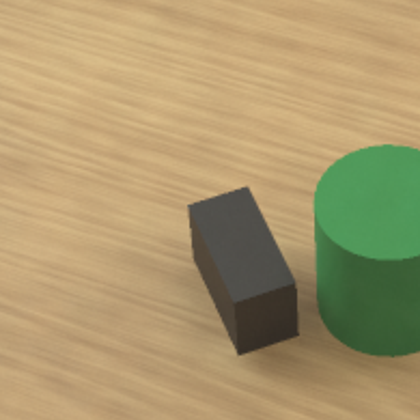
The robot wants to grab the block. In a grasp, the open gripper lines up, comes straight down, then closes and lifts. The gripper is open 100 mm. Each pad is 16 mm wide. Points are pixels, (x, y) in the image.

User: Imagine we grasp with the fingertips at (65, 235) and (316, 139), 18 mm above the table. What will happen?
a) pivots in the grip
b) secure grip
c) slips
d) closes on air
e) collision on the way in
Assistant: d
